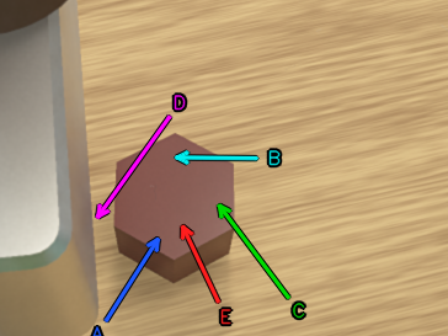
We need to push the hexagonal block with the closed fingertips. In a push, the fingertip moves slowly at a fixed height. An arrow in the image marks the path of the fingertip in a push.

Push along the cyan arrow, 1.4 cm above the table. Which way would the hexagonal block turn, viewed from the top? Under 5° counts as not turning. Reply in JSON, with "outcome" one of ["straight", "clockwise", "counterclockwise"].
{"outcome": "counterclockwise"}
